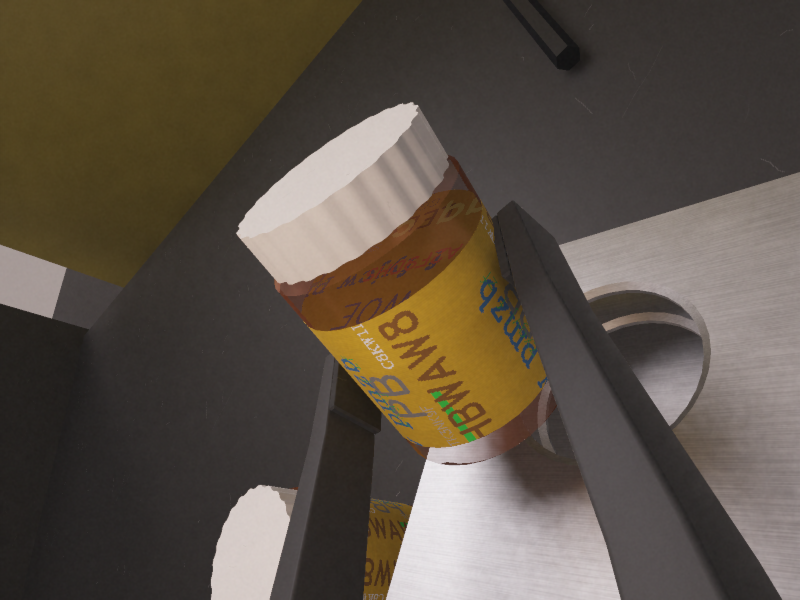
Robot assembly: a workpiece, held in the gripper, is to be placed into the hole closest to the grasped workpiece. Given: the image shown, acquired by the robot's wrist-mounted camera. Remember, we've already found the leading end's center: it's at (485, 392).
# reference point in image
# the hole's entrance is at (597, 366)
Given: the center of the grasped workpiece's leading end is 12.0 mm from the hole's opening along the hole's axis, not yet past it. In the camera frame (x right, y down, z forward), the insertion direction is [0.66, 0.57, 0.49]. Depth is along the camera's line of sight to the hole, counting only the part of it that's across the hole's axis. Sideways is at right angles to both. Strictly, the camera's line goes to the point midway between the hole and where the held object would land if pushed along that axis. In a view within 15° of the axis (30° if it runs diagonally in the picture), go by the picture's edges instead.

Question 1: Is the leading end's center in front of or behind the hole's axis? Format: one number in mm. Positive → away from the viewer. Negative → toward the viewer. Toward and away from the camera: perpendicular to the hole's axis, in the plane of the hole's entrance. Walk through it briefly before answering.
Leading end at (485, 392), hole at (597, 366)
Gap along the axis ≈ 12.0 mm
Pushed straight in, it lands at (511, 413)
Its miss has a component of 28.6 px away from the viewer
Scale that way ≈ 2.86 px/mm
Offset = 28.6 / 2.86 = 10.0 mm
So: 10.0
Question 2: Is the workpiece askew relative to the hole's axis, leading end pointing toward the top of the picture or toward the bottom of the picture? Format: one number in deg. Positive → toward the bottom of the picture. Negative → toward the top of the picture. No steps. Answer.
11
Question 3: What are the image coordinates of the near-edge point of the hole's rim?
(669, 421)
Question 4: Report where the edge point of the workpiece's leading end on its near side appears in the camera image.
(526, 438)
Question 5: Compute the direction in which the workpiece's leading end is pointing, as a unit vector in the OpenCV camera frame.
[0.53, 0.72, 0.44]
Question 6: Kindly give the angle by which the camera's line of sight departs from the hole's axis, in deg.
42
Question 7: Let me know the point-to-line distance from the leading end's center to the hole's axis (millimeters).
26.8
